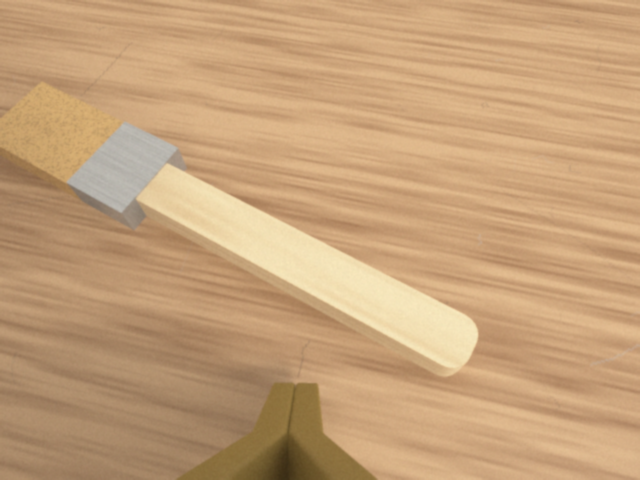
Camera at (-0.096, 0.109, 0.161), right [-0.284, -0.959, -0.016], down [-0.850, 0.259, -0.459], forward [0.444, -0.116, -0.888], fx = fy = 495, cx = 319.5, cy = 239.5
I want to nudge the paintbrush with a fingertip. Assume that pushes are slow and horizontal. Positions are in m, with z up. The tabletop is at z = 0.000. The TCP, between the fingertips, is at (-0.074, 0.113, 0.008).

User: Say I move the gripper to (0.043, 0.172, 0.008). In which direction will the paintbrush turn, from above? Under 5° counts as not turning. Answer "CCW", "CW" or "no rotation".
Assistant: CW

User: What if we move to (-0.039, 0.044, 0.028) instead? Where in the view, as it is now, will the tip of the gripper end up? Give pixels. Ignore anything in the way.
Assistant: (478, 225)

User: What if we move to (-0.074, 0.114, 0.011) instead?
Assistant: (291, 416)
